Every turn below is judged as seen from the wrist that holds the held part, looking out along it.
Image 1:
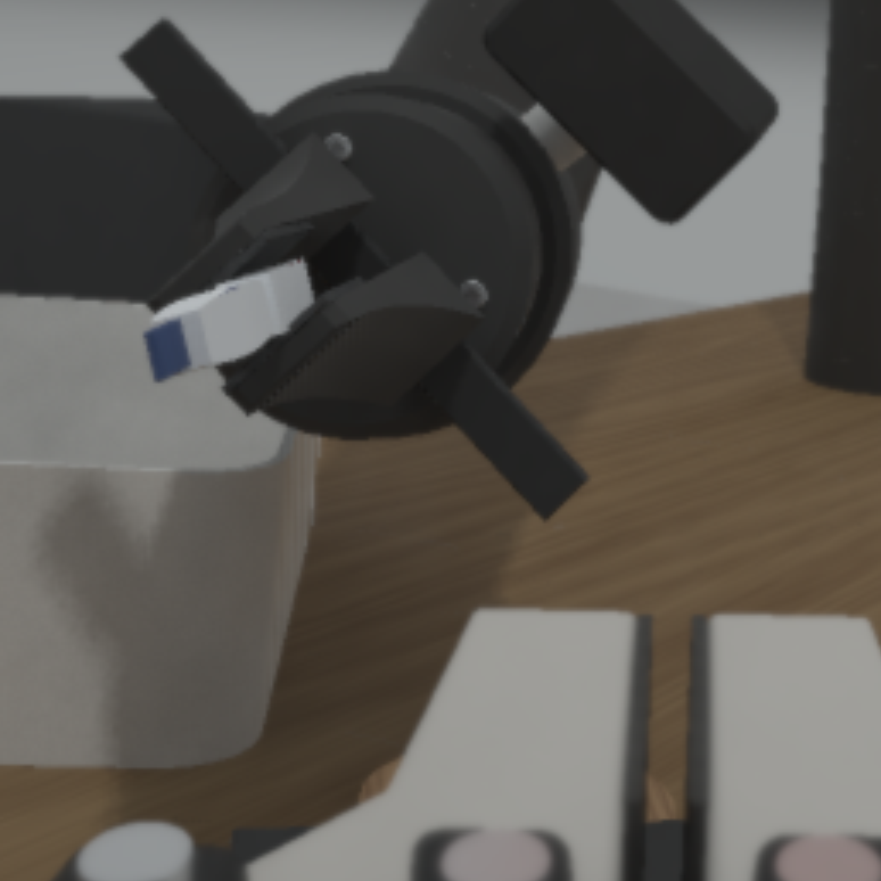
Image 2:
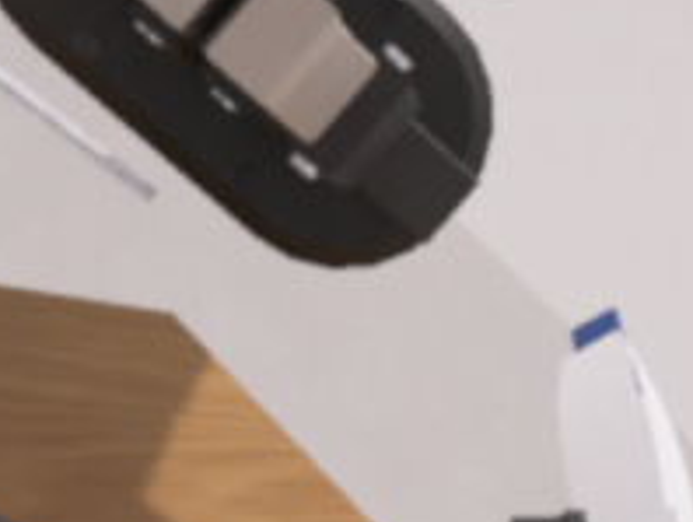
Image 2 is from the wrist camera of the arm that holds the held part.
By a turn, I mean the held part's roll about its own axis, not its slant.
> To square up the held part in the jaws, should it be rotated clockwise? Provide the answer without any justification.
Yes
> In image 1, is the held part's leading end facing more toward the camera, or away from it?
Toward
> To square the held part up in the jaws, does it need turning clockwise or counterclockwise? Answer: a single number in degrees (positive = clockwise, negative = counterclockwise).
28
